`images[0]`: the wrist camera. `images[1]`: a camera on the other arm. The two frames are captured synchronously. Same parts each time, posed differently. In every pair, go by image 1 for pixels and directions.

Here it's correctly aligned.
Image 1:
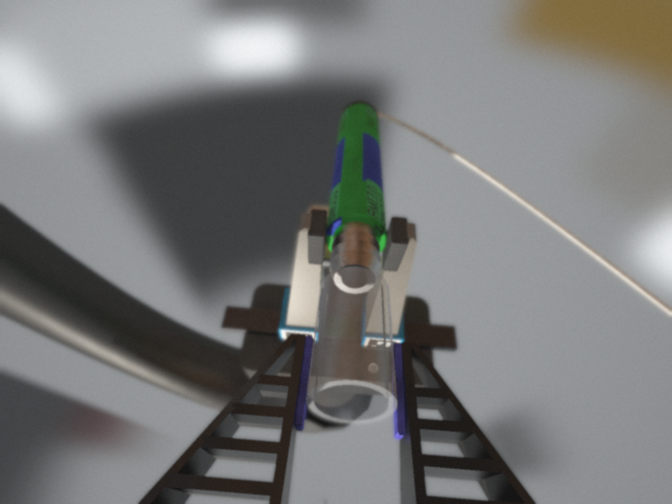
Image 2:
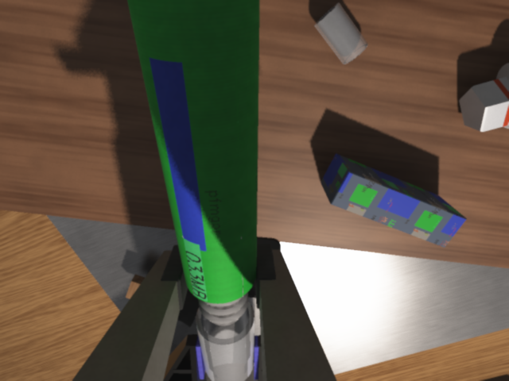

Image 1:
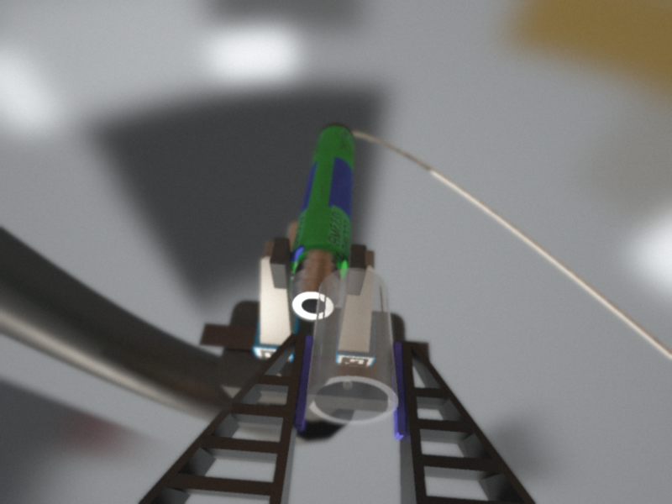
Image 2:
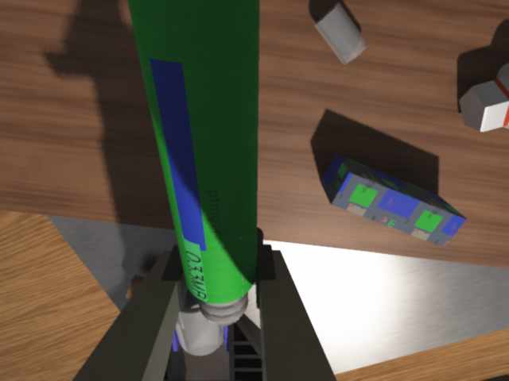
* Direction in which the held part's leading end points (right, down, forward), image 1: [0.05, -0.61, 0.79]

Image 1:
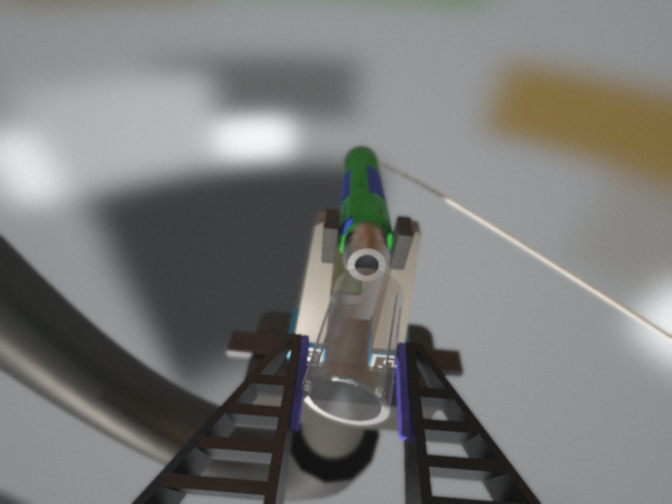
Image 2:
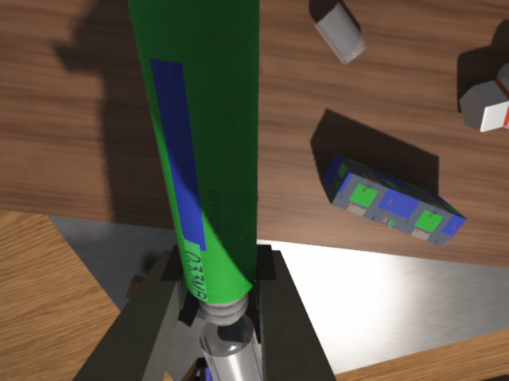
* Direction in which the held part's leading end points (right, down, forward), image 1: [0.23, -0.62, 0.75]

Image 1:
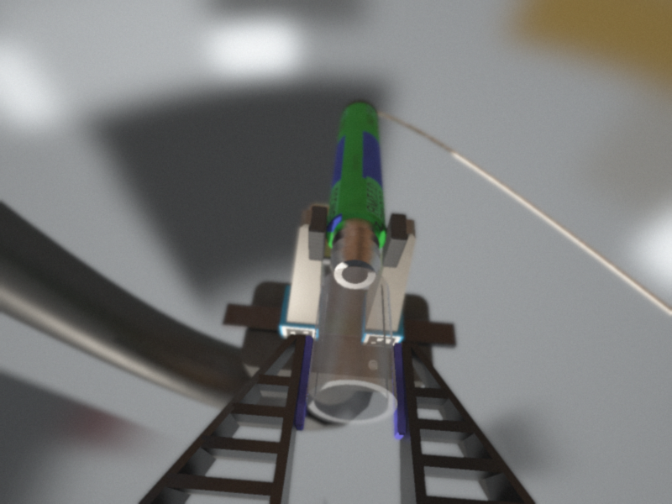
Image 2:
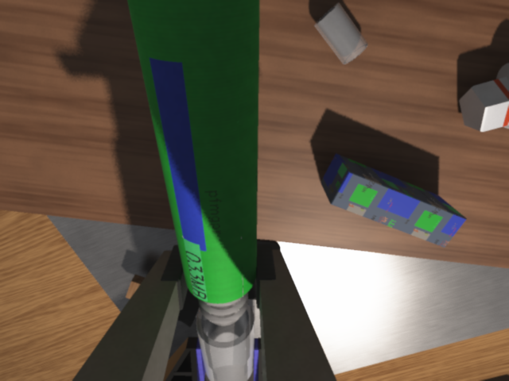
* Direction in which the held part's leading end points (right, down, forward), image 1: [0.06, -0.64, 0.76]

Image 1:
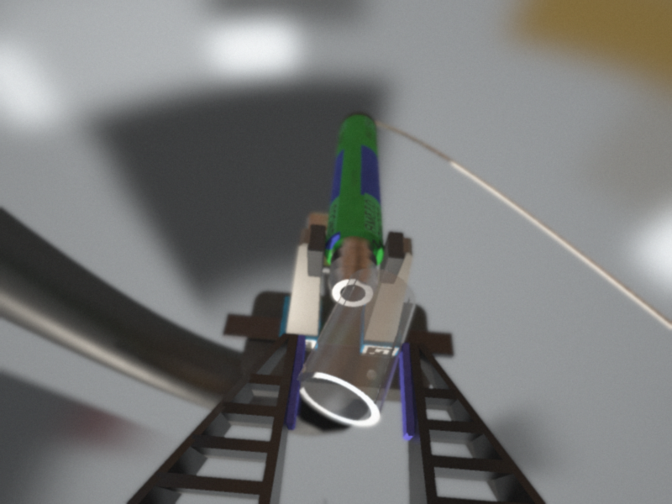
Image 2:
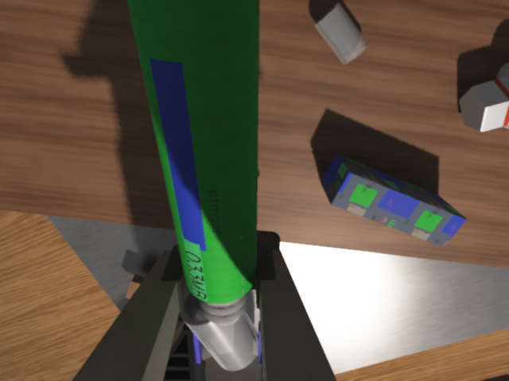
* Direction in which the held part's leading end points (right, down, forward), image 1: [0.39, -0.62, 0.68]
